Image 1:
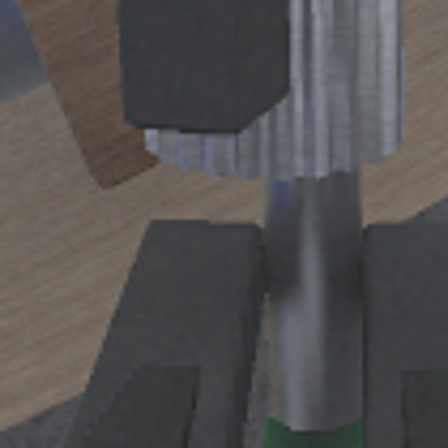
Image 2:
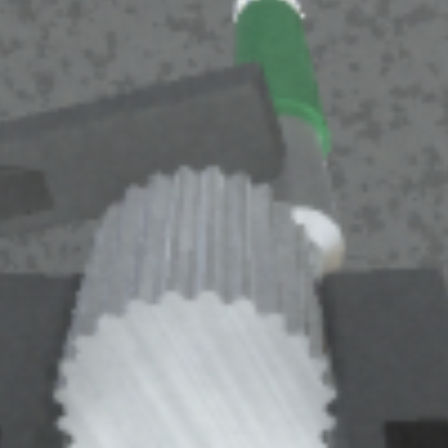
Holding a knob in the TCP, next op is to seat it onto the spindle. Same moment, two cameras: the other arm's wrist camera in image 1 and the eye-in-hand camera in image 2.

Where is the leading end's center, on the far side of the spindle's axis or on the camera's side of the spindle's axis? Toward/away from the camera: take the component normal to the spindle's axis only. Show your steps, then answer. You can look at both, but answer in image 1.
Image 1: leading end at (275, 137), spindle at (309, 122)
Image 2: leading end at (202, 267), spindle at (298, 259)
Let g be the gap along the axis, d the offset away from image 1's camera, and s the offset to the right in image 1
s ≈ -2.9 mm
In image 1 it looks -1.2 mm out along the axis: 0.96 g + 0.28 d = -1.2
In image 2 it looks -8.7 mm across the axis (right is positive): 0.98 d + 0.22 s = -8.7
Solving: g = 1.1 mm, d = -8.2 mm
Answer: camera's side
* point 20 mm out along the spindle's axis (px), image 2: (312, 373)
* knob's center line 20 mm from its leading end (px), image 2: (196, 384)
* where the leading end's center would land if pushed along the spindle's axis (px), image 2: (202, 261)
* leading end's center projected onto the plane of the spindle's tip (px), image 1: (276, 152)
